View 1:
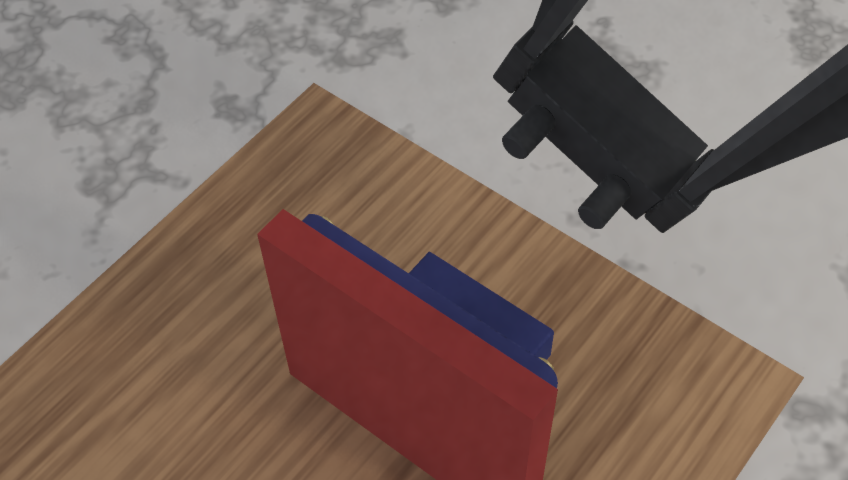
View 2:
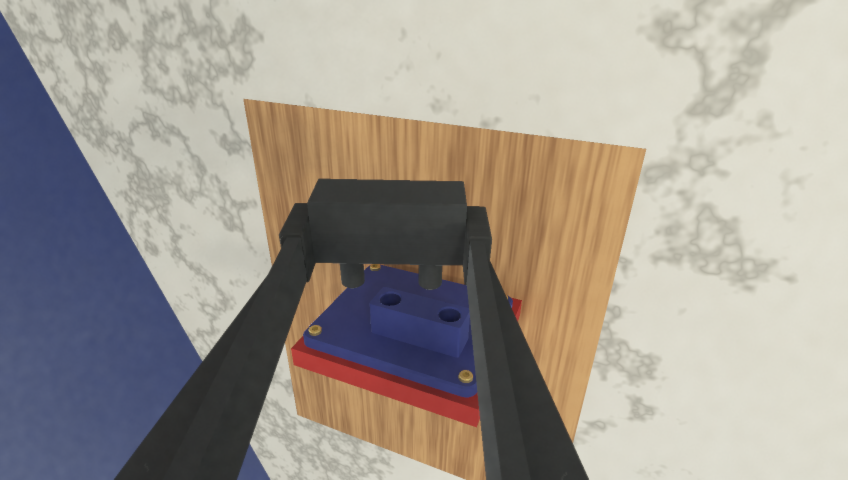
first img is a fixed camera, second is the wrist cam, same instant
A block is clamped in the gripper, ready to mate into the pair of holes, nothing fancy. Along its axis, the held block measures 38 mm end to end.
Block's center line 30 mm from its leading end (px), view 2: (389, 211)
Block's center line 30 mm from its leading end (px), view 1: (614, 114)
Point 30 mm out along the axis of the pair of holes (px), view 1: (550, 232)
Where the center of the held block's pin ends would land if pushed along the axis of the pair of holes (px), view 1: (490, 251)

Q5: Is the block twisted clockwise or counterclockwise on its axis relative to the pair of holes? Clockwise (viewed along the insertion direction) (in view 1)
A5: Counterclockwise
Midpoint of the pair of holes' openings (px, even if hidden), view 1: (489, 303)
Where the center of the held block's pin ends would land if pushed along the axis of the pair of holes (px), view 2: (393, 341)
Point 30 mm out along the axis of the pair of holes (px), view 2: (419, 246)

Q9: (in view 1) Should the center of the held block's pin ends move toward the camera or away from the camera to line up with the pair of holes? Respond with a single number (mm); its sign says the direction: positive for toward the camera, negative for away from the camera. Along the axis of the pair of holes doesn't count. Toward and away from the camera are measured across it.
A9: -23.7

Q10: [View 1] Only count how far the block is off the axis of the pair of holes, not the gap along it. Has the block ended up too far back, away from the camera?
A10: No

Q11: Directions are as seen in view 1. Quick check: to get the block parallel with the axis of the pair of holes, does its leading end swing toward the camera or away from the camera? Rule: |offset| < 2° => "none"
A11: Toward

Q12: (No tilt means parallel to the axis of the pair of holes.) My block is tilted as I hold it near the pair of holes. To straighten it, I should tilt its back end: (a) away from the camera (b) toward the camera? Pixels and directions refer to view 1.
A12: a
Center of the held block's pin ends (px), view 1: (551, 183)
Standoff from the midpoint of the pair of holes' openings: 28.0 mm
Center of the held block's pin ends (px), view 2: (391, 282)
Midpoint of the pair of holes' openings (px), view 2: (419, 306)

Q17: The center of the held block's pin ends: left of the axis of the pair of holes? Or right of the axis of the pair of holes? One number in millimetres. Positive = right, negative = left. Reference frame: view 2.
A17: -11.0

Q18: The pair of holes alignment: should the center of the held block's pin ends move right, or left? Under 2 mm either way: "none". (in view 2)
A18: Right
